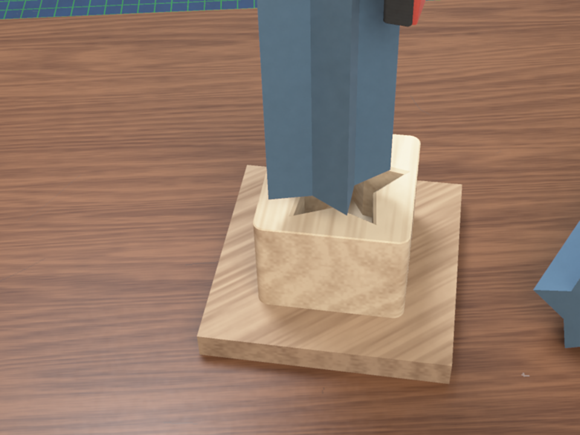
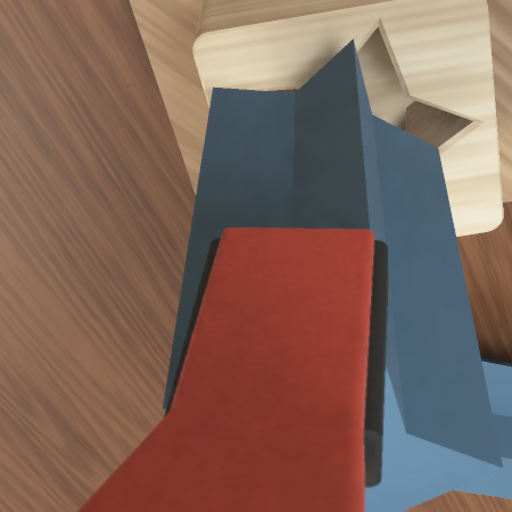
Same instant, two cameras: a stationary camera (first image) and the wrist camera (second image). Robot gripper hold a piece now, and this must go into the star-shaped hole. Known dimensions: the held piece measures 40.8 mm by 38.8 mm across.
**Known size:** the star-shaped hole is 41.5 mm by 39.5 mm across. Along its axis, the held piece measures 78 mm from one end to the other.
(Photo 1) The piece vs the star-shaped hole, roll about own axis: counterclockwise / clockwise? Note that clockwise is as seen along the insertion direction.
clockwise
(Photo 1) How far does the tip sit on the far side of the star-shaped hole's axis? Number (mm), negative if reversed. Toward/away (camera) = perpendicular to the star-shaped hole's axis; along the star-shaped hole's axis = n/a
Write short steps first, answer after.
Photo 1: tip at (323, 171), star-shaped hole at (340, 180)
Photo 2: tip at (319, 151), star-shaped hole at (360, 142)
Let g be the gap along the axis, d the offset away from photo 1's camera, and s the offset to the right in photo 1
s ≈ -5.5 mm
In photo 1 it looks 2.7 mm out along the axis: 0.74 g + 0.68 d + 0.01 s = 2.7
In photo 2 it looks -7.5 mm across the axis (right is positive): 0.98 d + 0.22 s = -7.5
Solving: g = 9.6 mm, d = -6.4 mm
Final answer: -6.4
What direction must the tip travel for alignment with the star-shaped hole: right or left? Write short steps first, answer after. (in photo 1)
Tip at (323, 171), star-shaped hole at (340, 180)
Gap along the axis ≈ 9.6 mm
Pushed straight in, it lands at (323, 193)
Its miss has a component of 16.7 px left
Scale that way ≈ 3.05 px/mm
Offset = 16.7 / 3.05 = 5.5 mm
Final answer: right
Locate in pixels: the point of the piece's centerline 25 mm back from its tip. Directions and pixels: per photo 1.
(323, 109)
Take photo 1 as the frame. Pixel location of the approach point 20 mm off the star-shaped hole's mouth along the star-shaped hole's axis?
(340, 133)
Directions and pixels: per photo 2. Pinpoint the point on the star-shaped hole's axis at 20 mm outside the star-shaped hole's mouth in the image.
(365, 198)
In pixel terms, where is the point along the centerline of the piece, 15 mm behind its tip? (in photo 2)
(320, 196)
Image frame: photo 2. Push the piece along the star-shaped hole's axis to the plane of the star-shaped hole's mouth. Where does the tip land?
(319, 126)
